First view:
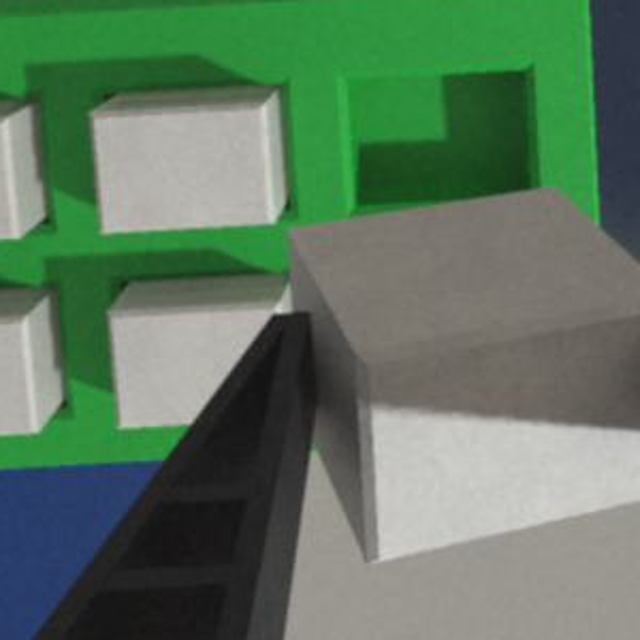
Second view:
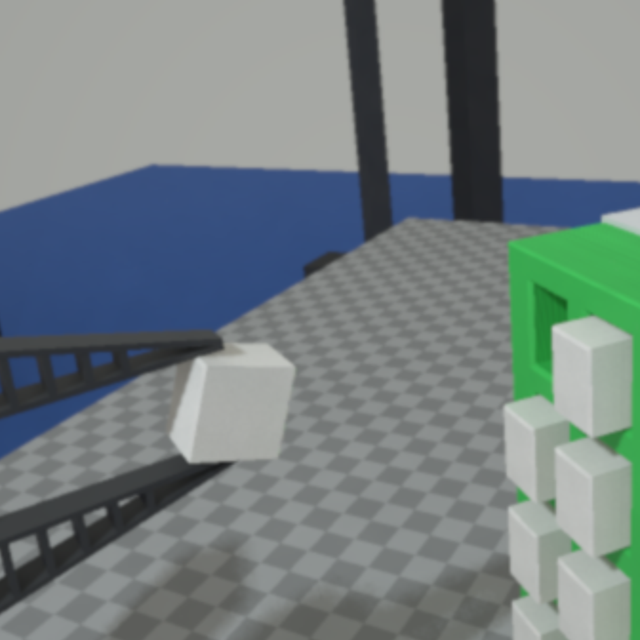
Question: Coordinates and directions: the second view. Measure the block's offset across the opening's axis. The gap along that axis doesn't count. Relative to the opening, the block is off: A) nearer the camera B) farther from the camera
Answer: B
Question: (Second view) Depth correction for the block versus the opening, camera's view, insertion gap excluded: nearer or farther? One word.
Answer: nearer
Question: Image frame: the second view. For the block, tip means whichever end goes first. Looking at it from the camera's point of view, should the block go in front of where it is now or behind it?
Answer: front
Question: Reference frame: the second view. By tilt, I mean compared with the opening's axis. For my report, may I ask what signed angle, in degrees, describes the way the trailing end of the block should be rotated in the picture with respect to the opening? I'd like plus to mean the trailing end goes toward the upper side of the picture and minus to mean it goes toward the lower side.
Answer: -12°
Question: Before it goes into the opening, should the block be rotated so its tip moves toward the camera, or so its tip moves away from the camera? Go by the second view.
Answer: It should be rotated so its tip moves toward the camera.
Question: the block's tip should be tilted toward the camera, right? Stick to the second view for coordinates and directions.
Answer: yes
